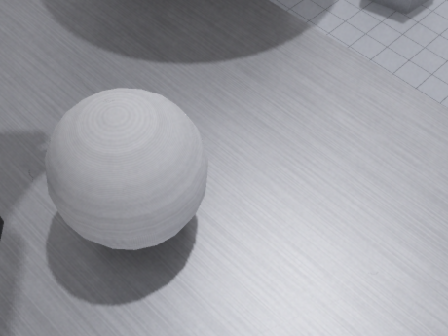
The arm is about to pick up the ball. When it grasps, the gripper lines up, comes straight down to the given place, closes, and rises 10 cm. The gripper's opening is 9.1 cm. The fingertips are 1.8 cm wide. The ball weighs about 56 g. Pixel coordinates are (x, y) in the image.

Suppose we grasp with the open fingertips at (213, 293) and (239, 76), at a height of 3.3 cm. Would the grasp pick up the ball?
No.
